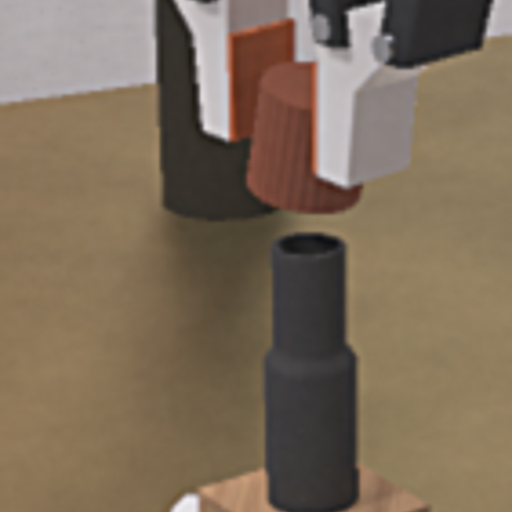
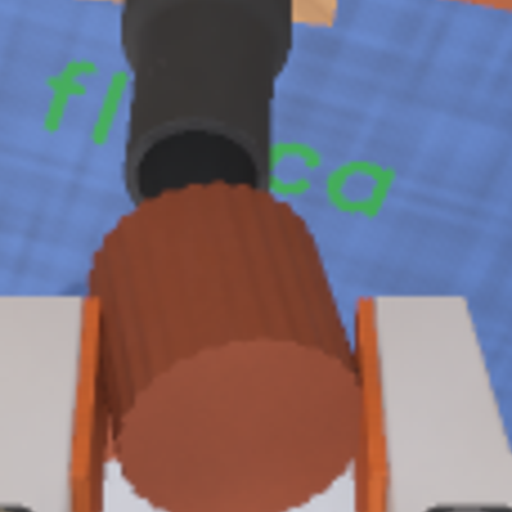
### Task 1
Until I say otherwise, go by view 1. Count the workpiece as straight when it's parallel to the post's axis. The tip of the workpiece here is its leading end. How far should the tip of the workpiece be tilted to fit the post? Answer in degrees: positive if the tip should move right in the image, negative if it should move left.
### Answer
+8.5°
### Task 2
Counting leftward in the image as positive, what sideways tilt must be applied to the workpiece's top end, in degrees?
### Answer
8.5°
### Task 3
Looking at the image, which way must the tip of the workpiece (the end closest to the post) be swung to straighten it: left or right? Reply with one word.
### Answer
right
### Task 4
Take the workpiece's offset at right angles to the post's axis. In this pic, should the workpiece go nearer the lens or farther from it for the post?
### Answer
Farther
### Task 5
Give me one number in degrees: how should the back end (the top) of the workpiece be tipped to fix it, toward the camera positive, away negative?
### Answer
-7.9°
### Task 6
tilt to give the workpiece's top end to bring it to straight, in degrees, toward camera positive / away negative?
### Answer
-7.9°
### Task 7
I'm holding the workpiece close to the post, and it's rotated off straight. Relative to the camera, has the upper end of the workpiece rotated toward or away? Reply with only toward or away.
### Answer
toward
